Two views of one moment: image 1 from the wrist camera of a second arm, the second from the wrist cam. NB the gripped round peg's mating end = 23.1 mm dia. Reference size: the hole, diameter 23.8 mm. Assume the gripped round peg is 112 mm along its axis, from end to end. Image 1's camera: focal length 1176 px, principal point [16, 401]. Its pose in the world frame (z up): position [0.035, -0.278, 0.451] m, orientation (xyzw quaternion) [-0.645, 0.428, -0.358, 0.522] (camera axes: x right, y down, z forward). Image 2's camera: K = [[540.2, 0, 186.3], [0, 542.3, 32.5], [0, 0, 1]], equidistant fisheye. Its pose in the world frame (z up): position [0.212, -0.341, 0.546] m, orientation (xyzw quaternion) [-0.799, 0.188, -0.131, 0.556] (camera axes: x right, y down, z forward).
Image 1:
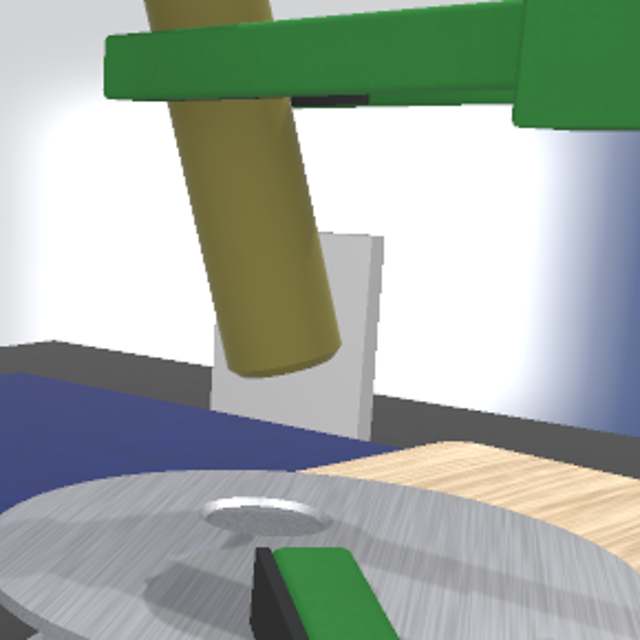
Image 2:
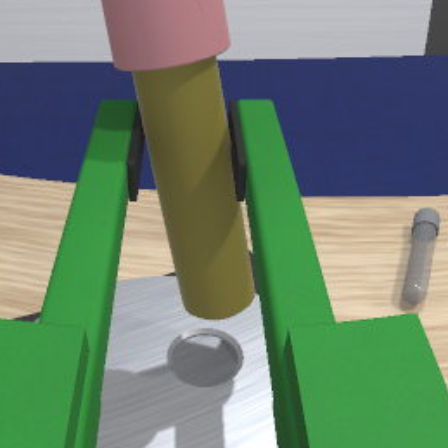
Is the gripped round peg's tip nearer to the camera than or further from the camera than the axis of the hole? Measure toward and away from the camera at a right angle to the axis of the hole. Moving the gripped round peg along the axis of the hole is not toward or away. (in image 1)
further
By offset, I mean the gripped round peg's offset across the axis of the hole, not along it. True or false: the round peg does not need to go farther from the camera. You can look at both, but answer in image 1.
True
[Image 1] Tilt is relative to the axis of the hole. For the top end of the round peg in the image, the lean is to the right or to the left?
left
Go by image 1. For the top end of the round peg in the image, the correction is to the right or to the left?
right
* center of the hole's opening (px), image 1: [264, 516]
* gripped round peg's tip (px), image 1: [286, 365]
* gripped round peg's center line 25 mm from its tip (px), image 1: [259, 244]
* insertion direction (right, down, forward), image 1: [-0.02, 0.98, 0.20]
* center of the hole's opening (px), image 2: [205, 356]
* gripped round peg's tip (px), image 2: [219, 301]
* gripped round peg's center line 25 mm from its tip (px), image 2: [207, 236]
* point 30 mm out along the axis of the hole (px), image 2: [207, 303]
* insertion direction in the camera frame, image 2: [0.00, 0.94, 0.35]
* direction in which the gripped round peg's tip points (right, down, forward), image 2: [0.18, 0.97, 0.15]
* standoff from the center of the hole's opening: 0.0312 m
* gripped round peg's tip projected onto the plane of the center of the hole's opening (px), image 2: [216, 356]
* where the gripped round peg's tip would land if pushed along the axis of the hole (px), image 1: [276, 512]
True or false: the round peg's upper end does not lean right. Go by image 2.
true
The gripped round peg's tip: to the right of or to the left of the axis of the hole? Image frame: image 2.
right
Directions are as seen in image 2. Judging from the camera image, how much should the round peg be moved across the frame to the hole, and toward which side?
4.0 mm toward the left
